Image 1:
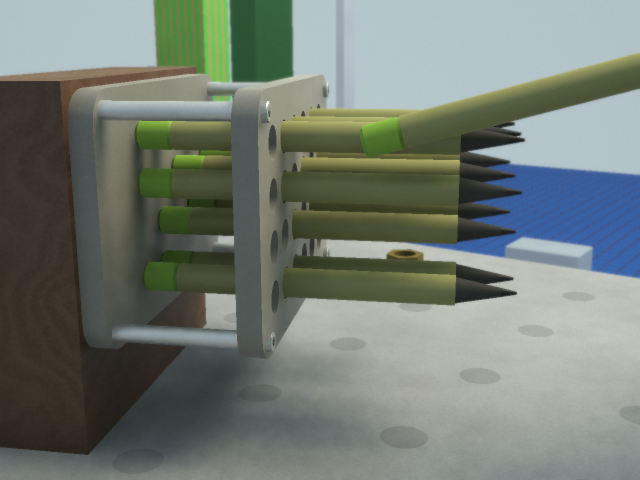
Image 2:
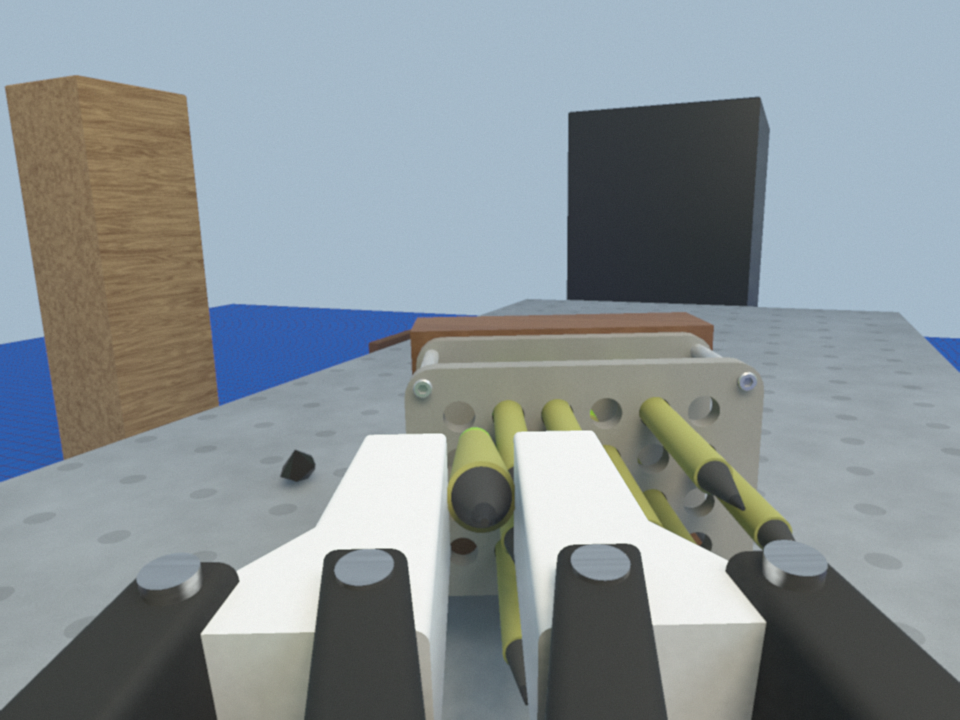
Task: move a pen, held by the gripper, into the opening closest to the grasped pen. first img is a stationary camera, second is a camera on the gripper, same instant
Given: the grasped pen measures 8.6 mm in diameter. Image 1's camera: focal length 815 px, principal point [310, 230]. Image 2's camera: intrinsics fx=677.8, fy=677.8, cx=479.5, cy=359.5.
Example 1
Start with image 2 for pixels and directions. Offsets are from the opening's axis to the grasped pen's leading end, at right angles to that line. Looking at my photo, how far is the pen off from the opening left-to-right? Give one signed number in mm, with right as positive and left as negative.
+4.5 mm

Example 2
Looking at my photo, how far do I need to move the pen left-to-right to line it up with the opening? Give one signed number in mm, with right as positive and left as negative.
-4.5 mm

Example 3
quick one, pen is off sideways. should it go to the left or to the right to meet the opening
to the left

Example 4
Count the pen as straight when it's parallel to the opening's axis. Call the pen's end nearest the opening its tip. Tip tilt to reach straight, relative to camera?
15.4° toward the camera.
